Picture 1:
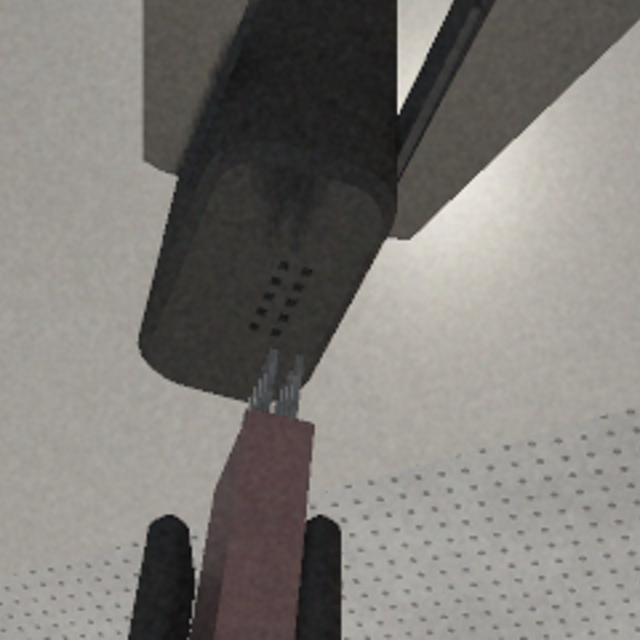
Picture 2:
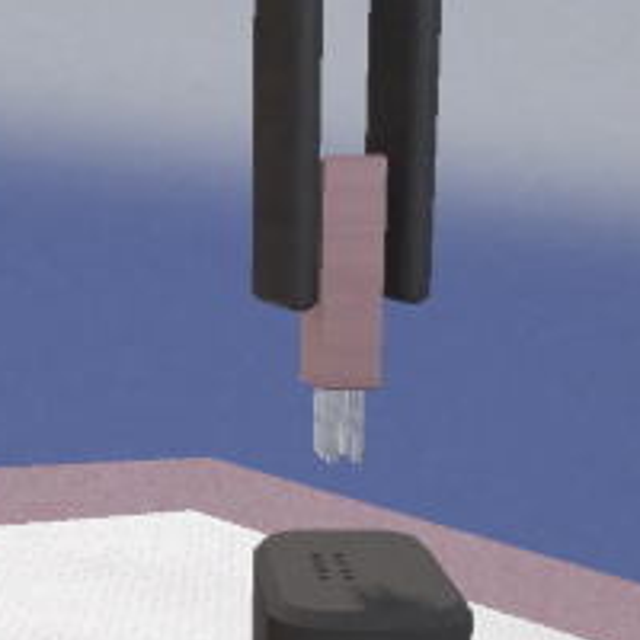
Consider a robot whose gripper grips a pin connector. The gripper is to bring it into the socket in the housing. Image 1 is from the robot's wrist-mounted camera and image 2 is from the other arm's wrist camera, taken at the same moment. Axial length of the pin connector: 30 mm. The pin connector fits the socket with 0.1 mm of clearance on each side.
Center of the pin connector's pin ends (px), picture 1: (272, 385)
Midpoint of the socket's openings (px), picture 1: (279, 300)
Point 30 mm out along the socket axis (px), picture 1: (248, 570)
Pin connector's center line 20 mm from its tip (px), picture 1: (244, 592)
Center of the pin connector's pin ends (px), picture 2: (336, 456)
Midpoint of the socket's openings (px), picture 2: (332, 565)
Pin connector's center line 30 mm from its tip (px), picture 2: (343, 160)
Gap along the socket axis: 12.2 mm
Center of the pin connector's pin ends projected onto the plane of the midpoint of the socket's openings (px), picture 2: (334, 569)
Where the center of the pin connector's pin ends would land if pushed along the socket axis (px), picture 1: (283, 290)

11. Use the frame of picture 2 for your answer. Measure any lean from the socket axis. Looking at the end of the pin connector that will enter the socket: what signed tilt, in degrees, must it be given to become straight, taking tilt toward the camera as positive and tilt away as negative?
-3°

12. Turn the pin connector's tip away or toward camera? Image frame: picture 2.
away

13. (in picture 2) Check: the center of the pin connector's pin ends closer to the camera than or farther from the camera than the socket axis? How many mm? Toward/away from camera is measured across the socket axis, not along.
Closer, 1.5 mm

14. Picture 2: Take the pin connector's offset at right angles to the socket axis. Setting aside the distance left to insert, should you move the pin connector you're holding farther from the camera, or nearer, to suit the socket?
Farther

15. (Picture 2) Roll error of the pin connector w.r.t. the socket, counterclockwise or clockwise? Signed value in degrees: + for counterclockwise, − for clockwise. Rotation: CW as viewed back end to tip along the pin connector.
+3

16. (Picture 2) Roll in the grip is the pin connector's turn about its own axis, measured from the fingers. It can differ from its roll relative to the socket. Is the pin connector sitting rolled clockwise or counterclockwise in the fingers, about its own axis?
Clockwise
